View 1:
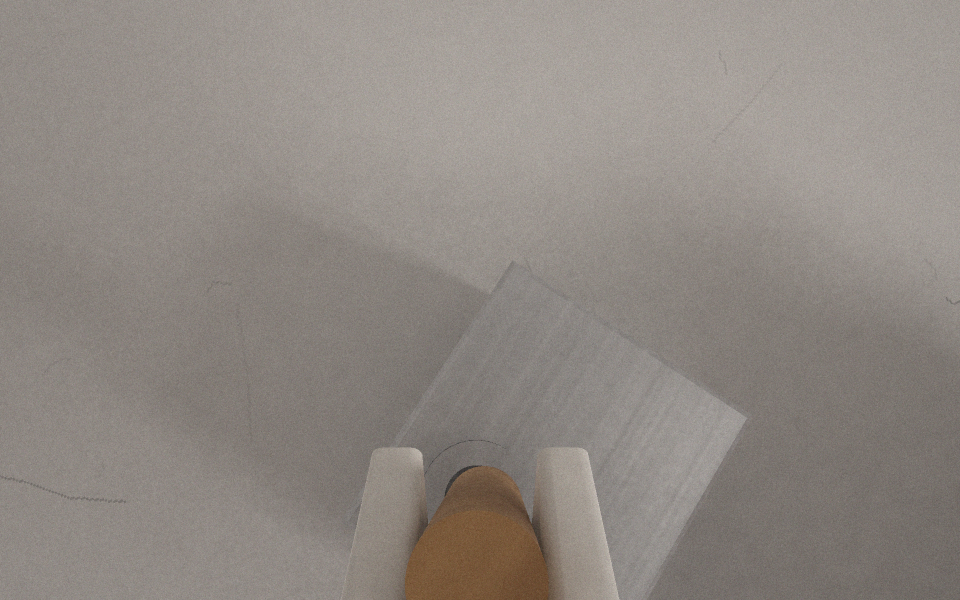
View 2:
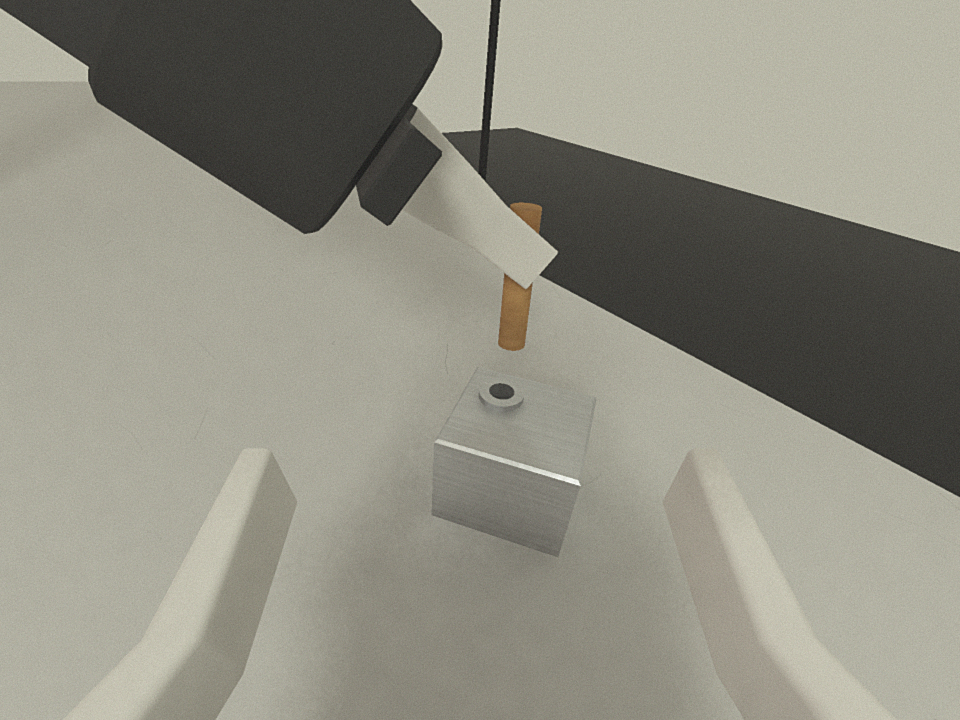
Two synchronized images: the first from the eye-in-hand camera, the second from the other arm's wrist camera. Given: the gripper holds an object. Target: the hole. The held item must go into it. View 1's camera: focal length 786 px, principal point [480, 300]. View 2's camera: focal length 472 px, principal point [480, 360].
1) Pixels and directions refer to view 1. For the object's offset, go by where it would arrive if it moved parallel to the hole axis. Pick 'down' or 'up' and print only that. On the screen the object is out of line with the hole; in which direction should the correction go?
down
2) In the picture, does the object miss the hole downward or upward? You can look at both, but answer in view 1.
It misses upward in the picture.
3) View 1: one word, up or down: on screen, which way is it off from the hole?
up
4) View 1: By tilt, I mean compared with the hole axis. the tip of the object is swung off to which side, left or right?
right
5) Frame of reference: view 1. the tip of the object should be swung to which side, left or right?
left
